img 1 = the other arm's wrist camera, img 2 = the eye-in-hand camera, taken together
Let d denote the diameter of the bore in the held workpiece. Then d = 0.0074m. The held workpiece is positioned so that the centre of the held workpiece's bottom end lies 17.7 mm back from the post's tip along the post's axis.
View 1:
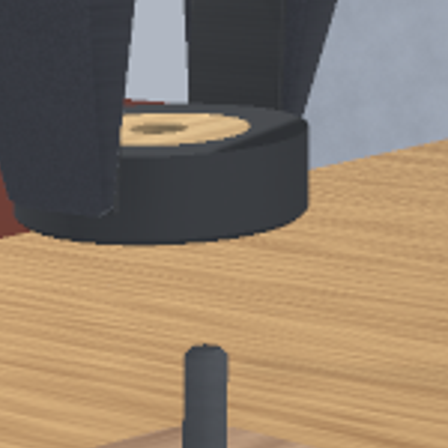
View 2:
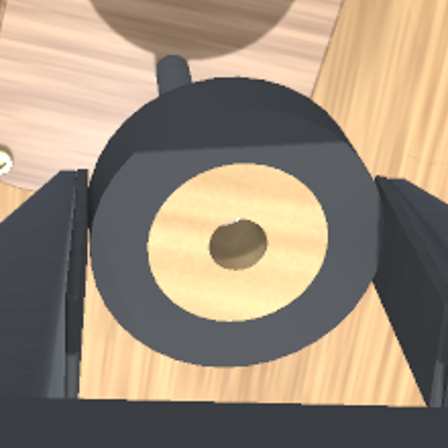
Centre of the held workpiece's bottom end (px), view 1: (161, 213)
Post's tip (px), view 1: (205, 347)
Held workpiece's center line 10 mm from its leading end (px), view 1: (158, 134)
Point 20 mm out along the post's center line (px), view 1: (207, 193)
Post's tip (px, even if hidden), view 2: (181, 118)
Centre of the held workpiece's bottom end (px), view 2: (223, 201)
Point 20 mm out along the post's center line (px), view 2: (192, 182)
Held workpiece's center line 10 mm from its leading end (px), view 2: (237, 241)
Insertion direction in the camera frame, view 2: [-0.01, -0.33, 0.95]
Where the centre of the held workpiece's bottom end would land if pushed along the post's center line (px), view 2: (209, 143)
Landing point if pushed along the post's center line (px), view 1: (160, 350)
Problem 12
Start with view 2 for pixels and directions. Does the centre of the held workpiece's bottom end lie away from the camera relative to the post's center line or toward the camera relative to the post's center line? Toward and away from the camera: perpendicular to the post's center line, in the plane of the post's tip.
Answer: Away
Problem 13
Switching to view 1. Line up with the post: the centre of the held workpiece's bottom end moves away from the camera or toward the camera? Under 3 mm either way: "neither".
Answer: neither
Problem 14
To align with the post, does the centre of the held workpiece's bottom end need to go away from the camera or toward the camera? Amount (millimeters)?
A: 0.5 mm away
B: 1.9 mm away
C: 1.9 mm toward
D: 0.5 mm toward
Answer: B
